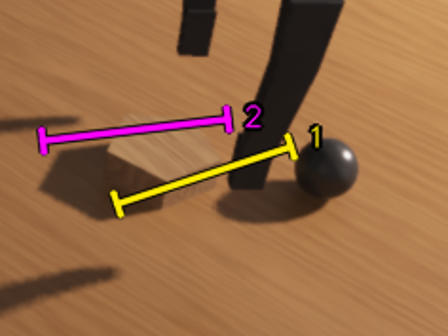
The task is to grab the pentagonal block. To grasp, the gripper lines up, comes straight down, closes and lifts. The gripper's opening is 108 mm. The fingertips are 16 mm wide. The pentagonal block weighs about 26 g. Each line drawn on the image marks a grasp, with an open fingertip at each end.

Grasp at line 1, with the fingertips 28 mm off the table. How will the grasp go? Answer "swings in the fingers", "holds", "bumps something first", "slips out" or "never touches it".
never touches it
